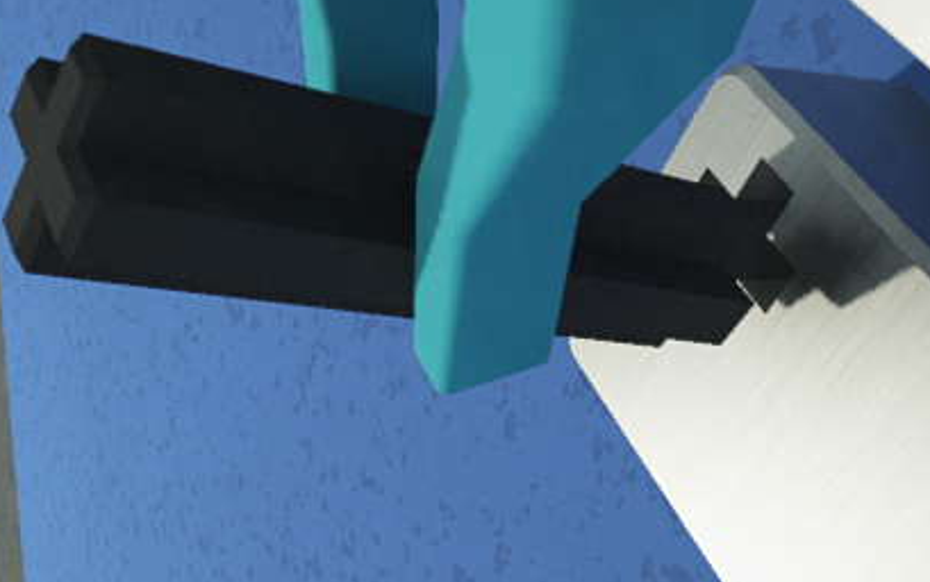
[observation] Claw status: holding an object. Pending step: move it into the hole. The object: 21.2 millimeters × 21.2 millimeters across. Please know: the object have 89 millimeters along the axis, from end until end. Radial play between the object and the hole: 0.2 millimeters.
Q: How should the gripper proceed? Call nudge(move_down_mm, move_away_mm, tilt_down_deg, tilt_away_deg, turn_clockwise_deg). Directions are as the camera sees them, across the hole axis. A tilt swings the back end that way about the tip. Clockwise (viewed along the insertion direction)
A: nudge(-4.3, 1.3, 7, 6, 1)
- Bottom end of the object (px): [698, 271]
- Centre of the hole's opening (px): [735, 238]
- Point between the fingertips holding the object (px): [425, 262]
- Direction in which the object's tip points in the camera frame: [0.79, 0.08, 0.61]
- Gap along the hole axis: 0.0078 m
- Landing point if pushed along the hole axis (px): [741, 271]
